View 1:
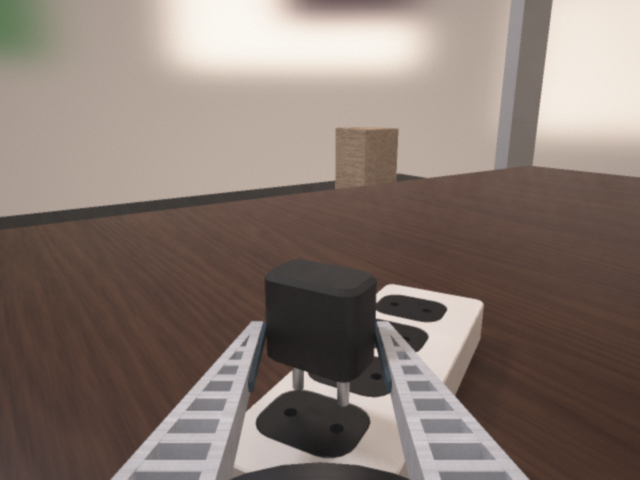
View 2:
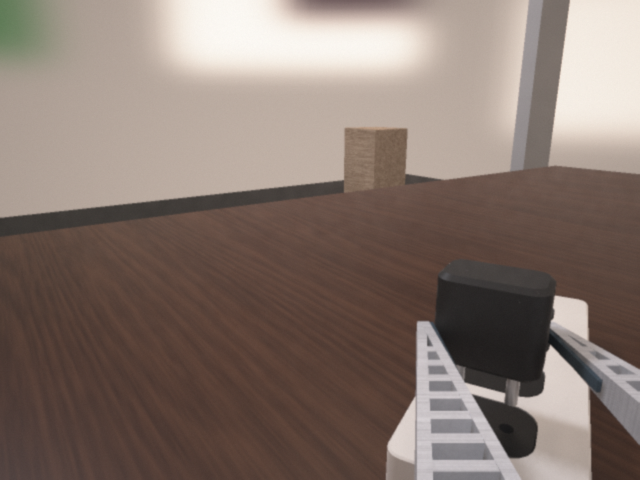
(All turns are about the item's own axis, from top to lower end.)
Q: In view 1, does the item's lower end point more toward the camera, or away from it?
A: away

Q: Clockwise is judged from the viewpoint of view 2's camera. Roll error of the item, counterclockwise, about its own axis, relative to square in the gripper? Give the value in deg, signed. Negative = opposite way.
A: -30.6

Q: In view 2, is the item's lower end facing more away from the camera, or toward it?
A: away
